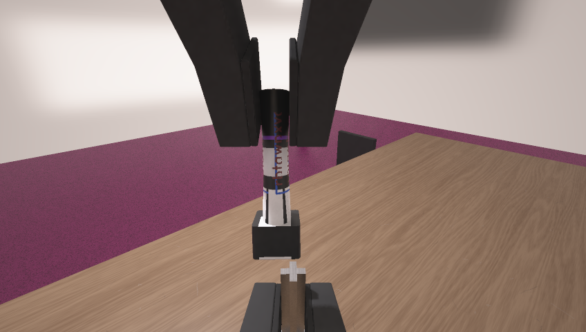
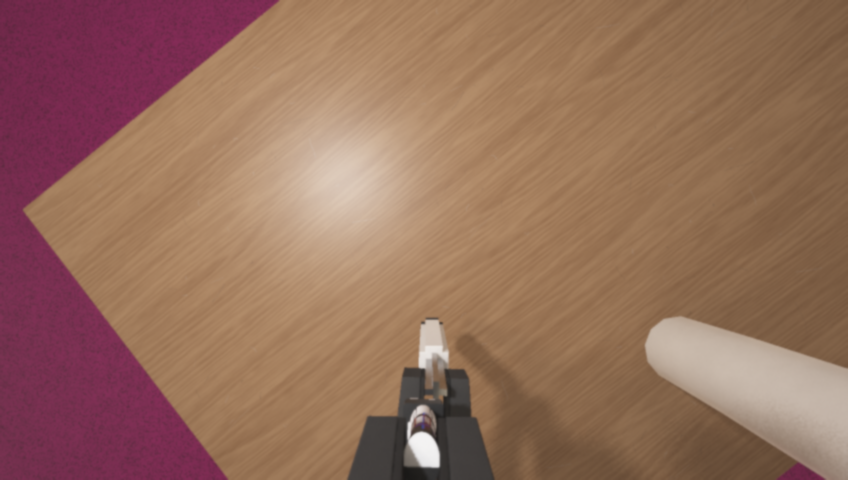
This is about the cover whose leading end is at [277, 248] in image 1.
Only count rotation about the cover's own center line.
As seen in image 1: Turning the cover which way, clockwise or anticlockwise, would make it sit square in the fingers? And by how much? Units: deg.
0 degrees

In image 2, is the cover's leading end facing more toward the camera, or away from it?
away

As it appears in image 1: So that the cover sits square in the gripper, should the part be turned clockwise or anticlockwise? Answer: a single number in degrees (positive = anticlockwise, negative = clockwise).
0

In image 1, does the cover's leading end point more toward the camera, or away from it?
away
